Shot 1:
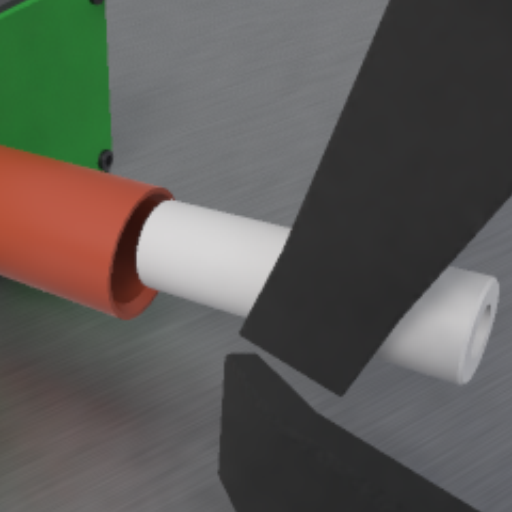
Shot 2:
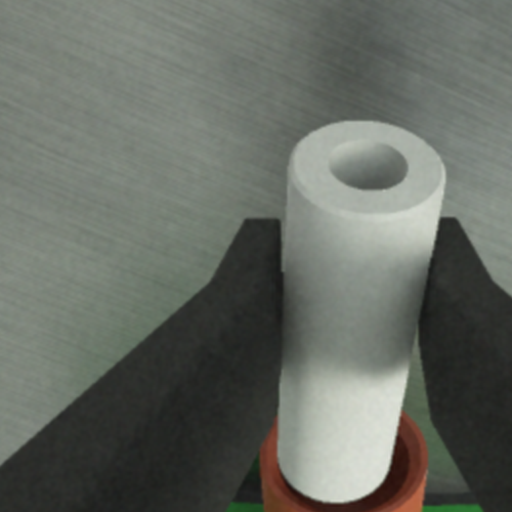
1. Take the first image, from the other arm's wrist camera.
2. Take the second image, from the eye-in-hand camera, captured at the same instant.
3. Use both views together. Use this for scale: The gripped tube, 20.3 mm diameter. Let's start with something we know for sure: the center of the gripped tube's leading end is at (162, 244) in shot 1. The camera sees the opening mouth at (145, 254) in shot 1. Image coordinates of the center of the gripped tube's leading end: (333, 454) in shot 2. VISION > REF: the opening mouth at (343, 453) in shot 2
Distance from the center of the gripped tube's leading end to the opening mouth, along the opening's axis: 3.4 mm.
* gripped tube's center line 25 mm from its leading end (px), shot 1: (264, 272)
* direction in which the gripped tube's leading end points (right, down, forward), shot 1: [-0.78, -0.26, 0.57]
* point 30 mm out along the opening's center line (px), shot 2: (347, 343)
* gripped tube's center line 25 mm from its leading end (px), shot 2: (343, 370)
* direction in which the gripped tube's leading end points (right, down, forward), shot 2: [-0.11, 0.80, 0.59]
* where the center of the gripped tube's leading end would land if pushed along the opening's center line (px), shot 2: (333, 465)
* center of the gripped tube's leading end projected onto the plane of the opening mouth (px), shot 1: (149, 240)
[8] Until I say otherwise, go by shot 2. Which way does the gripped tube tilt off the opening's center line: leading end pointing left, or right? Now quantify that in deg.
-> 3.1 degrees left
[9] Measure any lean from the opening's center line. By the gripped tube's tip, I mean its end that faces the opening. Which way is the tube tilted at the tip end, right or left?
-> Left
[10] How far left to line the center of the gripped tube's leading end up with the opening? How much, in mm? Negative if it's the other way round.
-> -1.8
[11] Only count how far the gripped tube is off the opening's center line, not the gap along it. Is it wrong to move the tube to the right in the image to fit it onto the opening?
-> No
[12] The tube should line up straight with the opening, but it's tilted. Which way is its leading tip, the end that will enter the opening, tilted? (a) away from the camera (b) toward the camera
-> a
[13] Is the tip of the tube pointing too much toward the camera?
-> No
